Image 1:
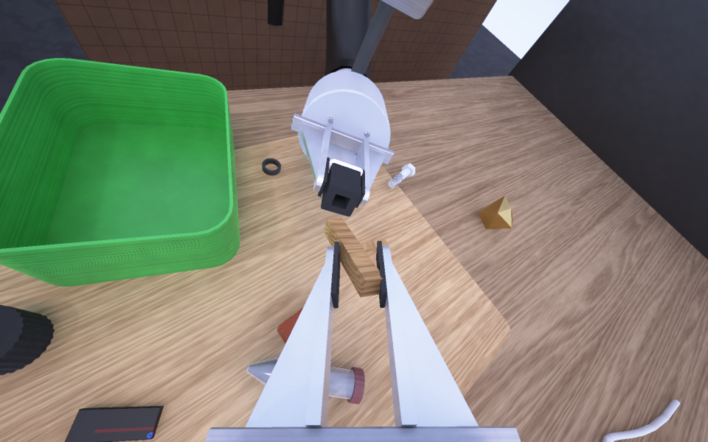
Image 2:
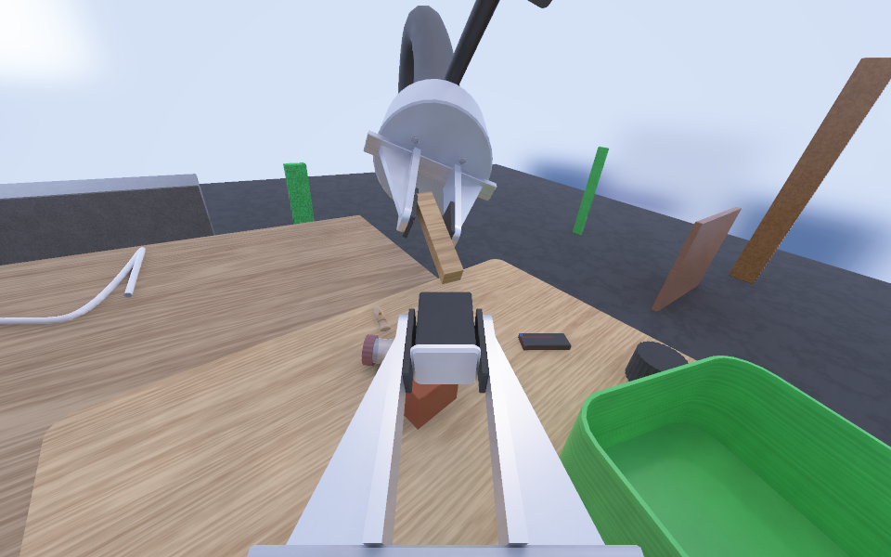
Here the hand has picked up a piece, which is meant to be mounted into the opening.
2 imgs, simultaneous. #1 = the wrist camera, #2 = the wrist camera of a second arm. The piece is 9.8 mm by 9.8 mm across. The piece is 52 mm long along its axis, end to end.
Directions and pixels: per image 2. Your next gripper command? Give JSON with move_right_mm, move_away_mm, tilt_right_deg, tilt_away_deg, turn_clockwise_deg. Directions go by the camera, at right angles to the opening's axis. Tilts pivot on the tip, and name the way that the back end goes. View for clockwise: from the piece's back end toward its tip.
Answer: {"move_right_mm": -3.5, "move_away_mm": -1.6, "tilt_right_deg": 18, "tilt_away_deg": 18, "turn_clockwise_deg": 5}
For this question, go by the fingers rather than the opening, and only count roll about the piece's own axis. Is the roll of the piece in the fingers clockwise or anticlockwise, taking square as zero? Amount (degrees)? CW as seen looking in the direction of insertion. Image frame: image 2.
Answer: clockwise, 17°
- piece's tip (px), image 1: (333, 225)
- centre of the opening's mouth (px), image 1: (340, 201)
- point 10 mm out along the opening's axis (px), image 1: (340, 212)
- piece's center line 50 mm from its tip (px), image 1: (370, 284)
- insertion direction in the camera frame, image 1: [0.00, -0.71, 0.71]
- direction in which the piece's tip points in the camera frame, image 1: [-0.40, -0.53, 0.75]
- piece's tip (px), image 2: (452, 277)
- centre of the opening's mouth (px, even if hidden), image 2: (445, 309)
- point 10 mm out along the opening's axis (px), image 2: (445, 292)
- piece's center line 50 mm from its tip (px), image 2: (423, 201)
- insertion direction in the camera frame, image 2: [0.00, 0.70, -0.72]
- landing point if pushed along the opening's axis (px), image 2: (453, 311)
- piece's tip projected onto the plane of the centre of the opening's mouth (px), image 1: (334, 201)
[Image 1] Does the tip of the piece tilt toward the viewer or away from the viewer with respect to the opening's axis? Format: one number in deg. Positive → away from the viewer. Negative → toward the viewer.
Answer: 12
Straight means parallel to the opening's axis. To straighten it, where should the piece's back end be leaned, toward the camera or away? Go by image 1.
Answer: It should be leaned away from the camera.
